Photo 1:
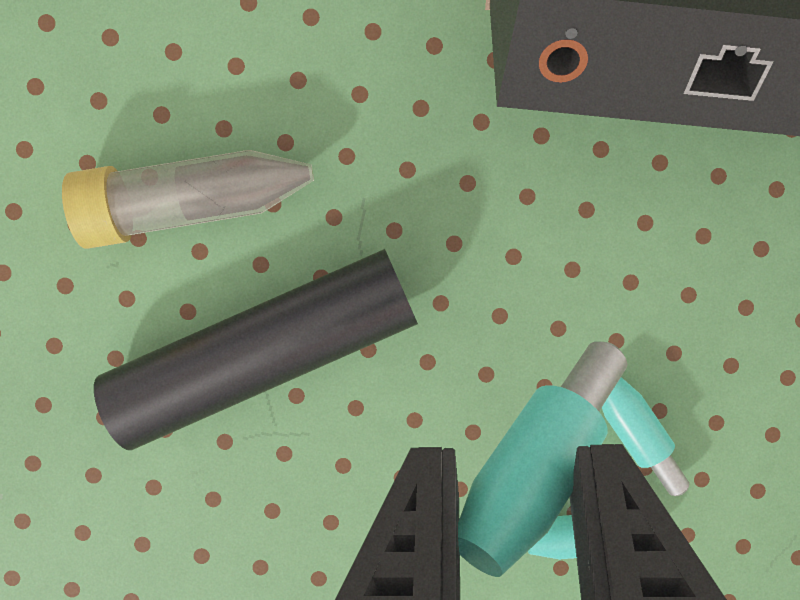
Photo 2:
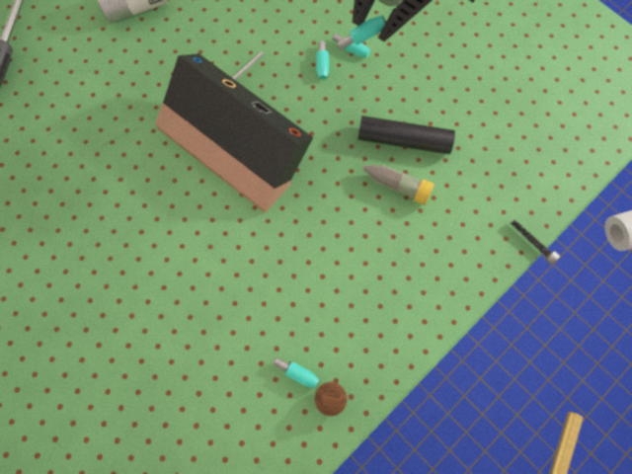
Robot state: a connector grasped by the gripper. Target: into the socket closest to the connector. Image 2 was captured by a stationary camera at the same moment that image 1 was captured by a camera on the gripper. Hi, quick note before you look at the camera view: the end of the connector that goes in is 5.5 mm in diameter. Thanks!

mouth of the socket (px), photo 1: (563, 61)
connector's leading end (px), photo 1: (609, 352)
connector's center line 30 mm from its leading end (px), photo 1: (488, 539)
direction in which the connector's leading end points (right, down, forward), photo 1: [0.58, -0.65, 0.49]
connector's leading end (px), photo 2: (338, 46)
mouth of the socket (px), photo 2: (295, 132)
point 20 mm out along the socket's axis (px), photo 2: (307, 107)
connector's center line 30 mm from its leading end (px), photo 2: (381, 22)
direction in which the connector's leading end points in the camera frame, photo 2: [-0.83, 0.31, 0.47]
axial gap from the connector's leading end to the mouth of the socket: 64.9 mm
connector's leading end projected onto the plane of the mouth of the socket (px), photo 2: (296, 131)
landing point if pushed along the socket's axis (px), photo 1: (561, 68)
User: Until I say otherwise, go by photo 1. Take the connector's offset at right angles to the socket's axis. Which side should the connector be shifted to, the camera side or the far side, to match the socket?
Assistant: The camera side, 1.4 mm.
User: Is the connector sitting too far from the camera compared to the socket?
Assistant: Yes
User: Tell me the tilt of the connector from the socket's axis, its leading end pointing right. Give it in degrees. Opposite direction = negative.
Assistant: 32
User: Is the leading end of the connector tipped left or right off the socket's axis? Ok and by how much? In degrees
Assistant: right, 32°
